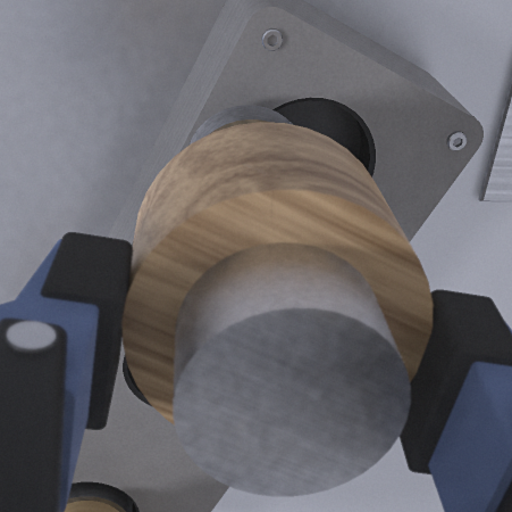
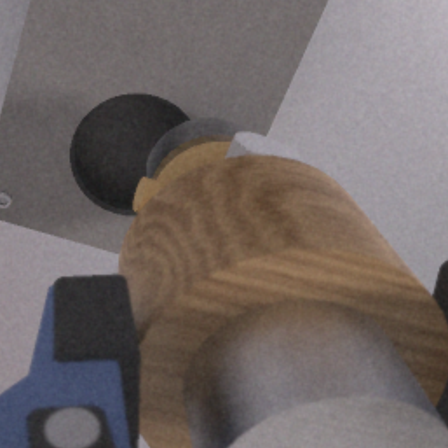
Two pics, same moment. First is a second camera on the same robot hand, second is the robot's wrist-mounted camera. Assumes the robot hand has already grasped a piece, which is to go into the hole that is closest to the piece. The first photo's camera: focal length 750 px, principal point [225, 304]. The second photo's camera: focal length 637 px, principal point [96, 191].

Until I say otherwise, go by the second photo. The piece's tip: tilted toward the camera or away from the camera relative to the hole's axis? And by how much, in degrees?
2.8 degrees toward
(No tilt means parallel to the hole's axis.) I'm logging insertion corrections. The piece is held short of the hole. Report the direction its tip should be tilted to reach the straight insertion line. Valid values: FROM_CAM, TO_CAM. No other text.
FROM_CAM
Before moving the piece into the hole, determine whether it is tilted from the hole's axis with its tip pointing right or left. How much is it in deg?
1.8 degrees left
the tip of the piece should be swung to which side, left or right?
right
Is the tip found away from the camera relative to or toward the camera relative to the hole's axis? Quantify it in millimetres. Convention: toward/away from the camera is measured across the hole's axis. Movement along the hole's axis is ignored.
3.8 mm away
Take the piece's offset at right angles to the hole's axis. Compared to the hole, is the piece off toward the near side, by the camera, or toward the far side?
Toward the far side, 3.8 mm.
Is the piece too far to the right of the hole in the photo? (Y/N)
Y
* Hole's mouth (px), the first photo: [307, 165]
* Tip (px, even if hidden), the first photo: [245, 159]
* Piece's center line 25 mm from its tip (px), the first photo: [254, 210]
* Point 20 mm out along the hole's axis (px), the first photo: [325, 208]
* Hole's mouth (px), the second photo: [135, 157]
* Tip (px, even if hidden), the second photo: [200, 165]
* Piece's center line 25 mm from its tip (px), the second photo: [224, 224]
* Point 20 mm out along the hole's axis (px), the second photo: [139, 197]
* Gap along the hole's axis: 3.1 mm
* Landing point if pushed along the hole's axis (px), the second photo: [198, 159]
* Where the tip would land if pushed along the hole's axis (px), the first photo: [243, 153]
